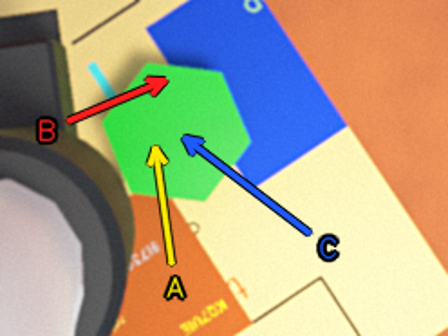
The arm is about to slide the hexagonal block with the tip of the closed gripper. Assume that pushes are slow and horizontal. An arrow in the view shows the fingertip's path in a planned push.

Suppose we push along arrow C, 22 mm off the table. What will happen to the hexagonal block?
It slides along with almost no turn.
